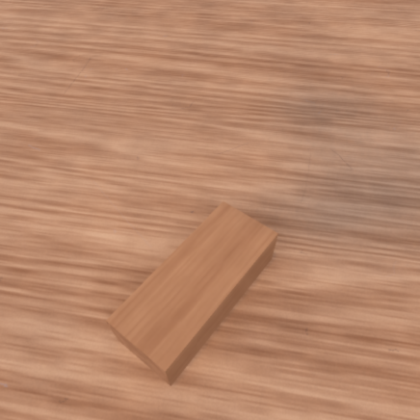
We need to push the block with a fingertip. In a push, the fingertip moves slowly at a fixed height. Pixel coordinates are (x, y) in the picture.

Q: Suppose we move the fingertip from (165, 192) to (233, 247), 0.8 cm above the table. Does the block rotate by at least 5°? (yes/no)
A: yes
